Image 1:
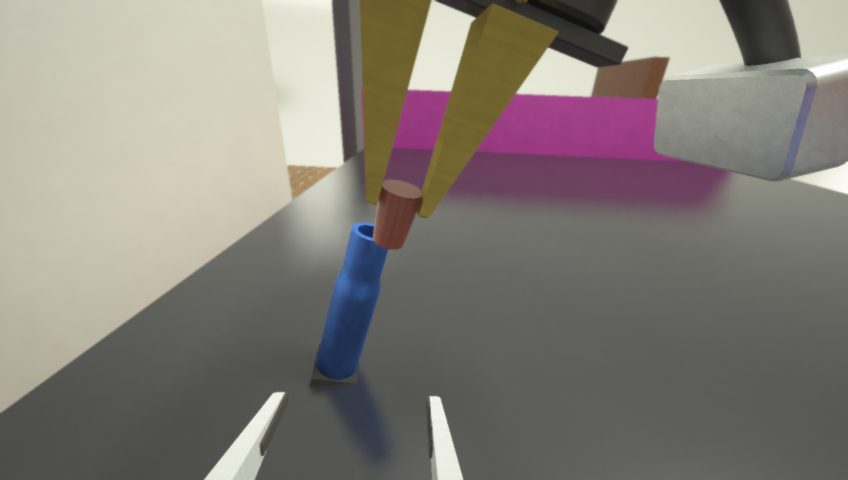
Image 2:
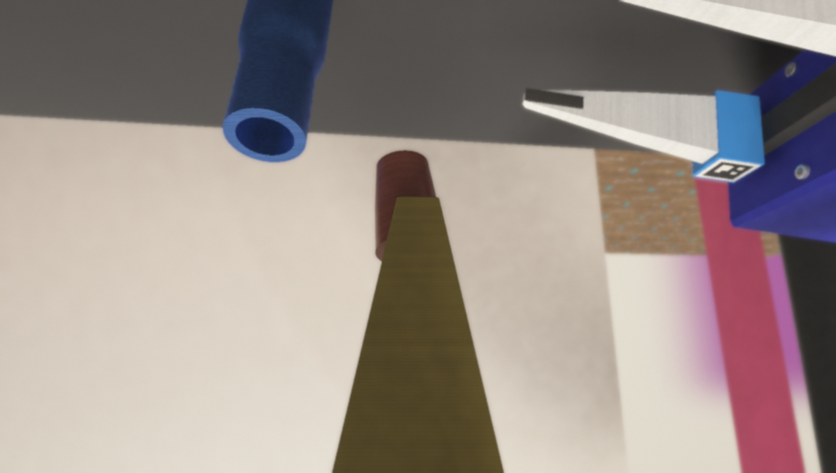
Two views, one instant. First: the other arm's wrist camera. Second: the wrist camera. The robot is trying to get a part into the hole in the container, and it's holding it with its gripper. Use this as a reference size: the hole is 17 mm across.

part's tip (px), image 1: (388, 240)
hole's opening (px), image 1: (372, 231)
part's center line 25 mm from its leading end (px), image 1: (402, 189)
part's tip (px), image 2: (402, 166)
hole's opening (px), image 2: (265, 137)
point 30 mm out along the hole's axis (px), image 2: (248, 223)
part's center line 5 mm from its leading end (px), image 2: (403, 181)
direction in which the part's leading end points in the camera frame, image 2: [-0.09, -0.88, 0.47]
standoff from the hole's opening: 15.7 mm
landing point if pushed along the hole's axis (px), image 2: (403, 122)
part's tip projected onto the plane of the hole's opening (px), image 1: (379, 269)

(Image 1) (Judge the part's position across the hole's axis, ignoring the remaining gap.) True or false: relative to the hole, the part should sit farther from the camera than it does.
True

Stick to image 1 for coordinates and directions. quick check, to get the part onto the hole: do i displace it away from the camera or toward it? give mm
away from the camera, 40.5 mm

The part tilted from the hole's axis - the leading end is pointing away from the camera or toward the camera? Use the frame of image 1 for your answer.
away

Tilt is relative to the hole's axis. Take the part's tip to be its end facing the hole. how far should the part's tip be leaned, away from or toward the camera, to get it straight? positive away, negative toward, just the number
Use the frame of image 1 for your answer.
-6°

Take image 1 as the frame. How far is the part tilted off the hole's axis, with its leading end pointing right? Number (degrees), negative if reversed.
1
